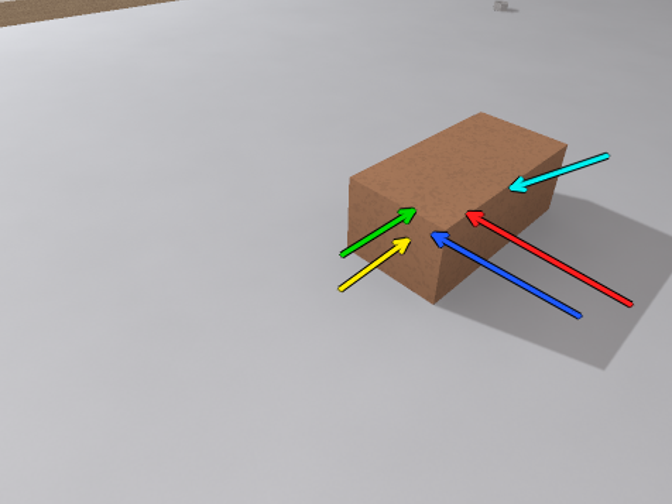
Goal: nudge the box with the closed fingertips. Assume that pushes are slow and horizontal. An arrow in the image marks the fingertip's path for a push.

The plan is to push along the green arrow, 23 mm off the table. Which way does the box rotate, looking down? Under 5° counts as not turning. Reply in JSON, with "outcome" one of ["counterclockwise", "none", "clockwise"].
{"outcome": "none"}
